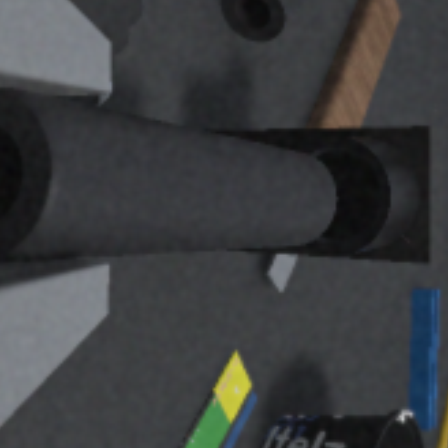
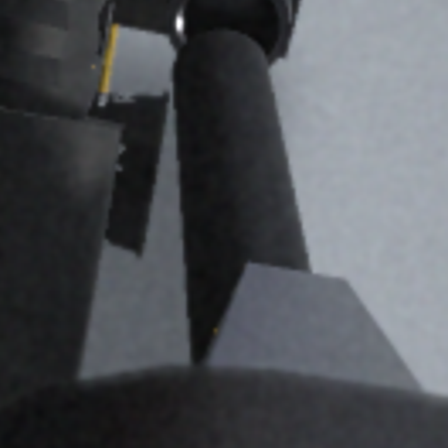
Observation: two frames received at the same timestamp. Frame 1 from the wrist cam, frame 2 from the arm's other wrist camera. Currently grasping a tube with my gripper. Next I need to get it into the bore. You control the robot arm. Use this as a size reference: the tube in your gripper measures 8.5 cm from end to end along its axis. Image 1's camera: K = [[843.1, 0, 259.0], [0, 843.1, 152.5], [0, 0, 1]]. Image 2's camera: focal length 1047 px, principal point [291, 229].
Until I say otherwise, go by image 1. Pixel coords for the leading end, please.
[291, 198]

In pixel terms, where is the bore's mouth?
[334, 195]

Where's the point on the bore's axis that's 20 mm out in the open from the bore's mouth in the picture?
[289, 198]

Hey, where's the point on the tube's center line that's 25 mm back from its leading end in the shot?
[236, 194]

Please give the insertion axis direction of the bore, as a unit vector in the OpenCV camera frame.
[0.50, 0.02, 0.86]

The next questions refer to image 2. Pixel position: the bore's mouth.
[228, 25]

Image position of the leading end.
[220, 73]

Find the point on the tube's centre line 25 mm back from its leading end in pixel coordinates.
[230, 147]

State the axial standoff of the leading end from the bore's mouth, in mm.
17.9

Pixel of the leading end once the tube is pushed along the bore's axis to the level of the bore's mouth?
[225, 25]

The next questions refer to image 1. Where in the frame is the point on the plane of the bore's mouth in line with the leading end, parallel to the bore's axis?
[331, 195]

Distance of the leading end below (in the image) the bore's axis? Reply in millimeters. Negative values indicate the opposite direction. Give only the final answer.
0.0

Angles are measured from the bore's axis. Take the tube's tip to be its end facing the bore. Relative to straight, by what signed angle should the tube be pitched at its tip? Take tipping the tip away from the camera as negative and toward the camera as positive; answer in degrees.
+7°

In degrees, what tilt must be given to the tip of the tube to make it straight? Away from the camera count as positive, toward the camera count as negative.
-7°

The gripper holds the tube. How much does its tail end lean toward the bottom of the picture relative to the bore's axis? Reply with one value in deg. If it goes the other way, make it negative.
-3
